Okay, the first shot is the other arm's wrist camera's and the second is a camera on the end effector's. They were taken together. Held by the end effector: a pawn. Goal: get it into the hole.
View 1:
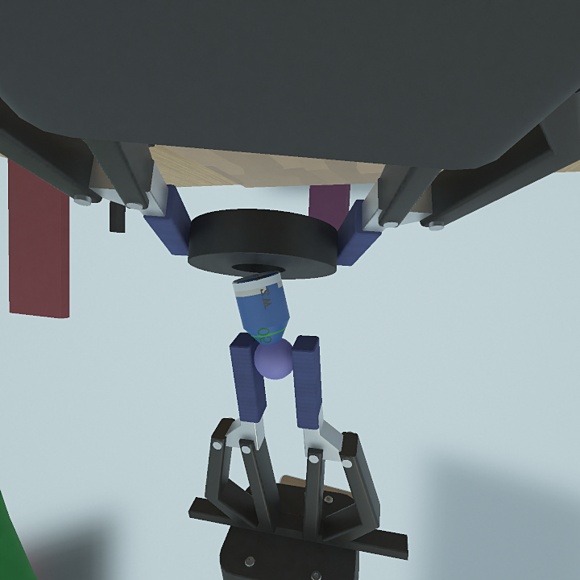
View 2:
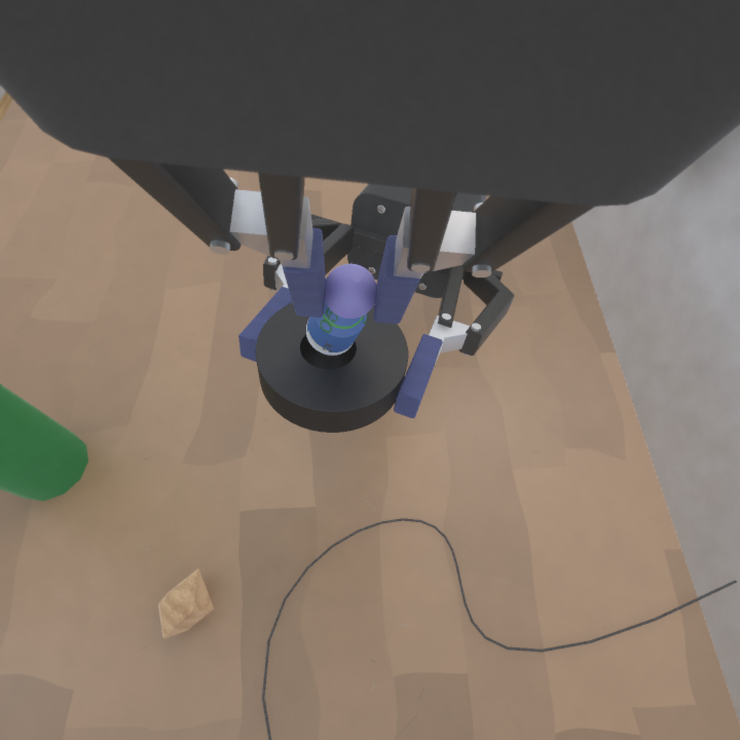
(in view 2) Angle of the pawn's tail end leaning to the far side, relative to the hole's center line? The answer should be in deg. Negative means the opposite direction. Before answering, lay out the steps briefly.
Leading end at (330, 332)
30 mm back along its center line: (346, 300)
If it were straight, that would be at (332, 277)
The difference has a component of 18.5 px to the near side
At about 1.88 px/mm, that's 18.5 / 1.88 = 9.8 mm
Its tail end leans asin(9.8 / 30) = 19° that way, so its leading end points to the far side
Answer: -19
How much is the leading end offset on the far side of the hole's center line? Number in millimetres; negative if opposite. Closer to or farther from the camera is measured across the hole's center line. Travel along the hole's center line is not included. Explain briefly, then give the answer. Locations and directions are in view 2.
View 2: leading end at (330, 332), hole at (328, 347)
View 1: leading end at (255, 276), hole at (258, 268)
Let g be the gap along the axis, d the offset away from view 2's camera, and s the offset to the right in view 2
s ≈ 0.7 mm
In view 2 it looks 6.2 mm out along the axis: 0.65 g + 0.76 d = 6.2
In view 1 it looks 3.2 mm out along the axis: 0.99 g - 0.15 d - 0.06 s = 3.2
Solving: g = 4.0 mm, d = 4.7 mm
Answer: 4.7
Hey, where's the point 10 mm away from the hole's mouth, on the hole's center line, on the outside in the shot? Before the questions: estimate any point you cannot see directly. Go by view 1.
(257, 291)
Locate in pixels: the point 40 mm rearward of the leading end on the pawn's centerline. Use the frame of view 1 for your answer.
(276, 364)
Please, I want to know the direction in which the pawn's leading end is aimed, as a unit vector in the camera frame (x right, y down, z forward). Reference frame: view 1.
[-0.21, -0.96, -0.16]
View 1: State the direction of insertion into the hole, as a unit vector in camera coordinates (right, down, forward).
[0.05, -0.99, 0.11]
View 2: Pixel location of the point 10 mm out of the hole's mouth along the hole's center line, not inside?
(328, 330)
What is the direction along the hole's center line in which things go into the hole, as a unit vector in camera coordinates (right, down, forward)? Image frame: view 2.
[-0.09, 0.61, 0.79]
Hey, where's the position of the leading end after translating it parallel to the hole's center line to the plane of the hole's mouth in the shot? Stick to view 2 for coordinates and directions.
(330, 338)
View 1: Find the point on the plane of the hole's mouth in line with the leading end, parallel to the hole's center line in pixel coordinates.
(256, 266)
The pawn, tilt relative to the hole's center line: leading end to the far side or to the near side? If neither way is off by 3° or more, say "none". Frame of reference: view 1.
Near side
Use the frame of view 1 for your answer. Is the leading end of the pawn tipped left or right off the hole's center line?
Left
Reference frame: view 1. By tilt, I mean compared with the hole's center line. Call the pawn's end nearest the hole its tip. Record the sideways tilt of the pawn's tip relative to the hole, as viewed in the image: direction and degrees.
Left, 16°
